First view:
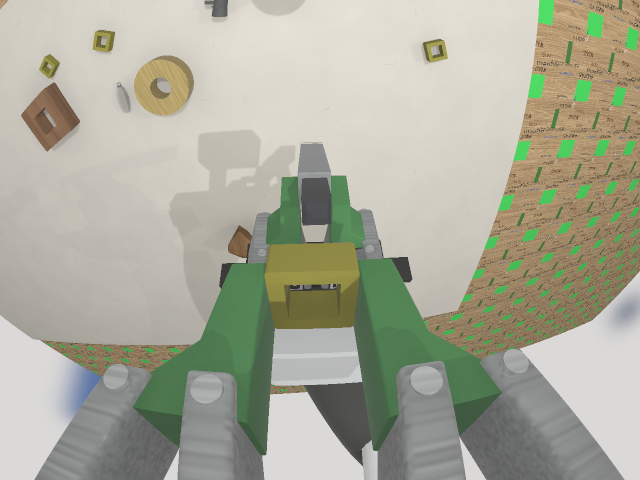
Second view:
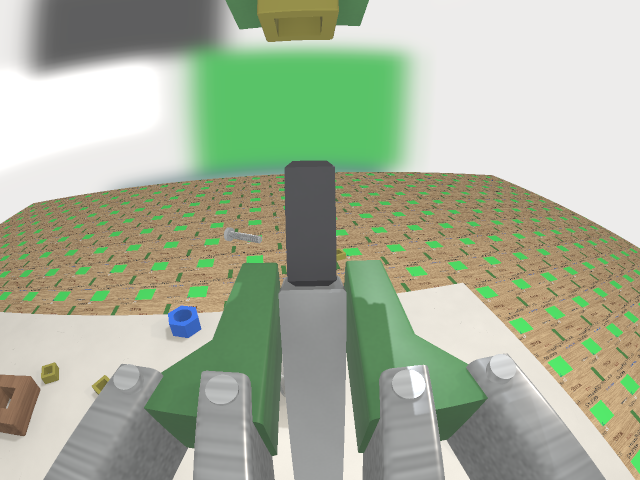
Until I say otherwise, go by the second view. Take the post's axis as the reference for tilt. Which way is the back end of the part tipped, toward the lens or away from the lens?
Toward the lens
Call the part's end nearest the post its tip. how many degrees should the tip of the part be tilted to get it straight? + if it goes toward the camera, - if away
+9°
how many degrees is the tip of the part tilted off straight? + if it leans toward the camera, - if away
-9°
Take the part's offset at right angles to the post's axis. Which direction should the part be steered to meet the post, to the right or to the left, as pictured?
It should be steered to the right.
